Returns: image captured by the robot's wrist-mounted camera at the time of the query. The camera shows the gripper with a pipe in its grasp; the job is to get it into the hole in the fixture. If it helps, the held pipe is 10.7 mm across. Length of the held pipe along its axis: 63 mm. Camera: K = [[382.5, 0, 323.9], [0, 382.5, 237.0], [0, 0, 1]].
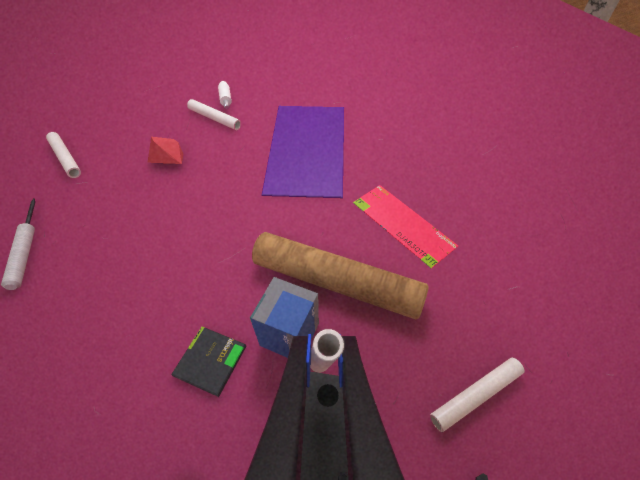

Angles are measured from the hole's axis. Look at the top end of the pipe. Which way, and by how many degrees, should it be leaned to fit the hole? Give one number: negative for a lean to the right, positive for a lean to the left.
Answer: +3.5°
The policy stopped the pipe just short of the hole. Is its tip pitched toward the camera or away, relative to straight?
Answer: Its tip is pitched away from the camera.
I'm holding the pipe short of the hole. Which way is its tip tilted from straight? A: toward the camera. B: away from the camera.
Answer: B
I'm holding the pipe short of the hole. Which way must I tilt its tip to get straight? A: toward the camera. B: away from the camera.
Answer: A
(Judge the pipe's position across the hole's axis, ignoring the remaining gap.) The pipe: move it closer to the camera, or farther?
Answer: Closer
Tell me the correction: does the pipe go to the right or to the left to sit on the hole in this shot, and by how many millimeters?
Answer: To the right, 4 millimeters
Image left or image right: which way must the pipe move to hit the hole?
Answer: Image right
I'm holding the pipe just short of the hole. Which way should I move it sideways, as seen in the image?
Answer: Right.
